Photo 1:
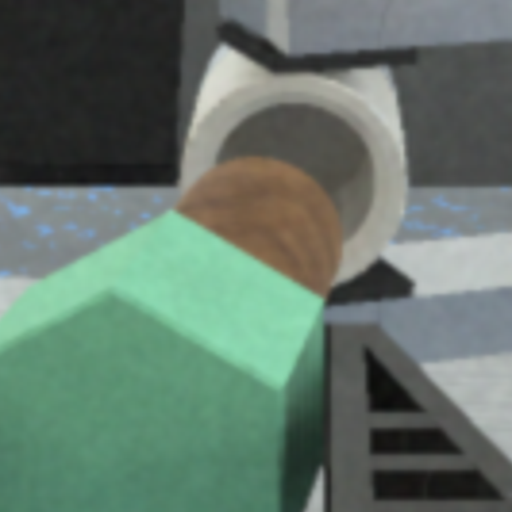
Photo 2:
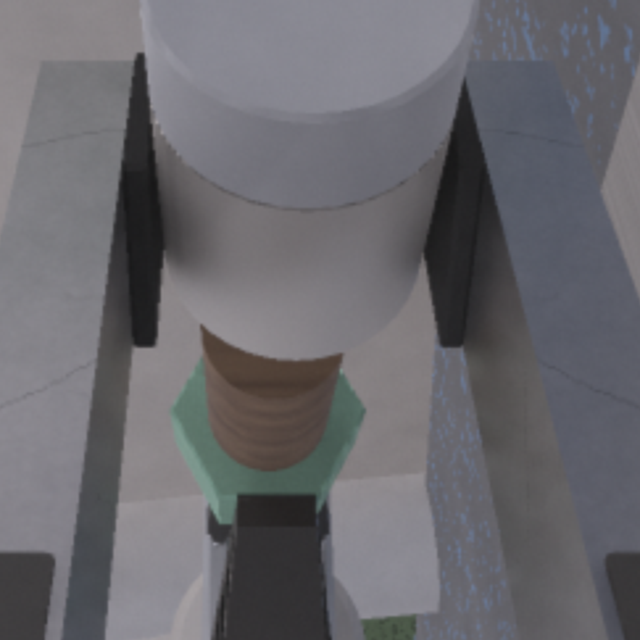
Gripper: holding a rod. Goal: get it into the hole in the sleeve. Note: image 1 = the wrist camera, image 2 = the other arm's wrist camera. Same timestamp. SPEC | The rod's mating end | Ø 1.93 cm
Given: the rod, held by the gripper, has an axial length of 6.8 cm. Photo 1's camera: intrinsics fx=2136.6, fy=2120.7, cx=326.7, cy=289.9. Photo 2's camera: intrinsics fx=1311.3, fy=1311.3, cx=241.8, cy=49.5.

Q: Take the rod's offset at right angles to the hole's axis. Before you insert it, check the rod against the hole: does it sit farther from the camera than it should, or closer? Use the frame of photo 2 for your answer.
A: Farther
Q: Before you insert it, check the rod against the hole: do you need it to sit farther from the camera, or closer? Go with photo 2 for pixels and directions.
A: Closer
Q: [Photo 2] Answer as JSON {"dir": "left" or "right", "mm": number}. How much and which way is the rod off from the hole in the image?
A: {"dir": "left", "mm": 1.7}
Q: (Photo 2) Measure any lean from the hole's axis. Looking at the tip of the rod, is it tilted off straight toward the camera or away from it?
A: Toward
